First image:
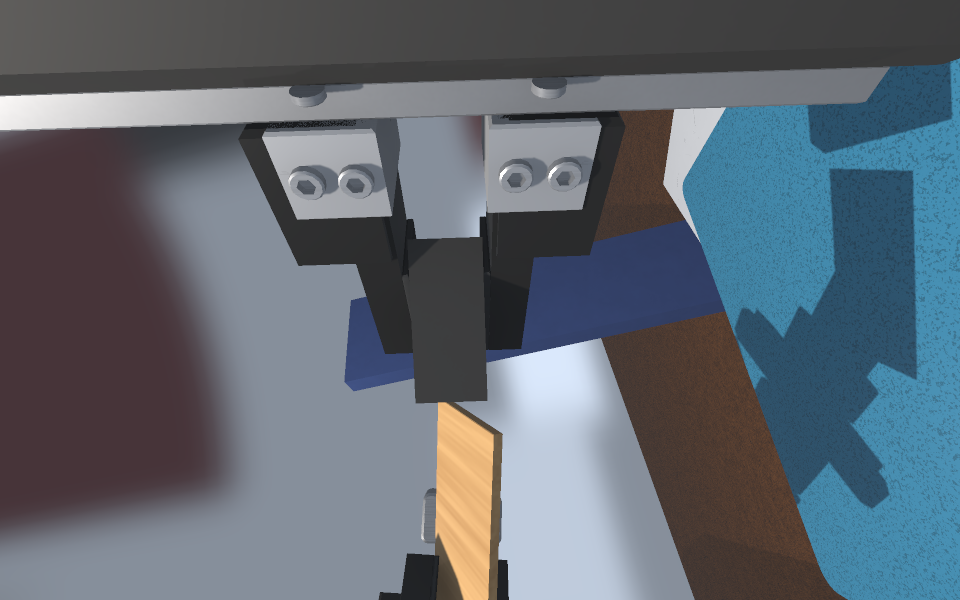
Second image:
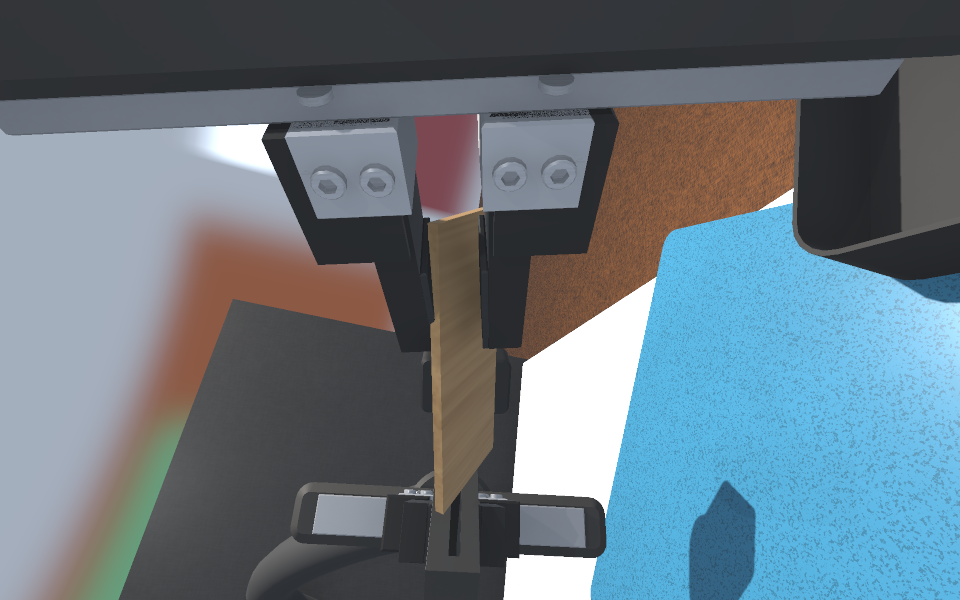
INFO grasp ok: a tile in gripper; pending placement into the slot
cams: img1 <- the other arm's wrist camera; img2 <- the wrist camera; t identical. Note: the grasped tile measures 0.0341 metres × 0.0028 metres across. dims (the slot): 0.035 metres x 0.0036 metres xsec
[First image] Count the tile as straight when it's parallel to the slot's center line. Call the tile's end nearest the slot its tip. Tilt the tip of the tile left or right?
Left
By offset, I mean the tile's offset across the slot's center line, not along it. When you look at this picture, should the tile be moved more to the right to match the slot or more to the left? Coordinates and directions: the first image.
left
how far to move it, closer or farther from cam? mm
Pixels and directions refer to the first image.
farther, 1 mm
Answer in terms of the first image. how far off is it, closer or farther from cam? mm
closer, 1 mm
